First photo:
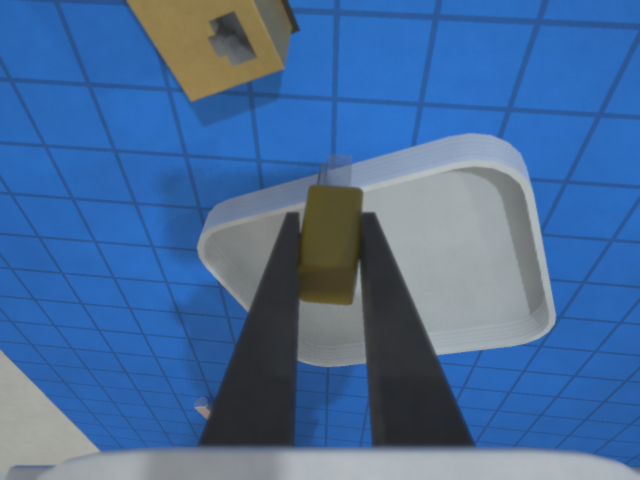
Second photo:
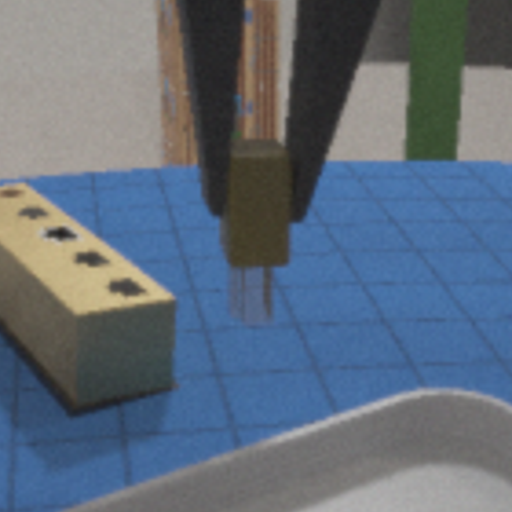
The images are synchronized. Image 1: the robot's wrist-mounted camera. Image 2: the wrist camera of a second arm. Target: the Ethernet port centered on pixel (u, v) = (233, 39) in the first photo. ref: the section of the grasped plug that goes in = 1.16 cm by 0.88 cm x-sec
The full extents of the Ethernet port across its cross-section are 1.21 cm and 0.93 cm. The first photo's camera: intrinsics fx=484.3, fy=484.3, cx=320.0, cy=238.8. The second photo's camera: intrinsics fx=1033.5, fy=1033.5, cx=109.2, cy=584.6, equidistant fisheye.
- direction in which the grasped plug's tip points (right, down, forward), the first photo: [0.10, -0.74, 0.67]
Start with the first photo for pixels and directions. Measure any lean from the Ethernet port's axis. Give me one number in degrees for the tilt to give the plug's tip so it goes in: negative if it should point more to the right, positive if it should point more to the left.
+4°
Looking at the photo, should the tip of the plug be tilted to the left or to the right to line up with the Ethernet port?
To the left.
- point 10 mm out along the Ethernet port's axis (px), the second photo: (128, 252)
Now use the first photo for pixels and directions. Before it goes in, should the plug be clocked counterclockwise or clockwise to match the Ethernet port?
counterclockwise
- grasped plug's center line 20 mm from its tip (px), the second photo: (254, 235)
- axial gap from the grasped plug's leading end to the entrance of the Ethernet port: 0.72 cm
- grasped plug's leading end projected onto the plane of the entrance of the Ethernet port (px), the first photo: (339, 155)
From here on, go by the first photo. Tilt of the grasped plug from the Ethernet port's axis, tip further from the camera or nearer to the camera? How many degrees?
2 degrees nearer
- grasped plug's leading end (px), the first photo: (339, 170)
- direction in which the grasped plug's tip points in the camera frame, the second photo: [0.06, 0.76, 0.64]
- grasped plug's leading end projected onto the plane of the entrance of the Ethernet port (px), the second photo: (251, 341)
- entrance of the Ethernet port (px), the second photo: (127, 287)
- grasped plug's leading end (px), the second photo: (253, 314)
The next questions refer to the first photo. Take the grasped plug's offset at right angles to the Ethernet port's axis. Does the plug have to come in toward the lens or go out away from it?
in
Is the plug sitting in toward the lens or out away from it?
out
